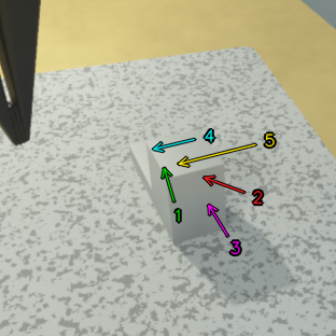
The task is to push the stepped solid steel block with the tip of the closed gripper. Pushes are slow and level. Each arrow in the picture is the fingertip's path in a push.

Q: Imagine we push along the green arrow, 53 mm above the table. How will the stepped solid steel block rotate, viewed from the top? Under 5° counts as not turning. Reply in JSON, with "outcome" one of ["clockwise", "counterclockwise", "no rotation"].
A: {"outcome": "clockwise"}
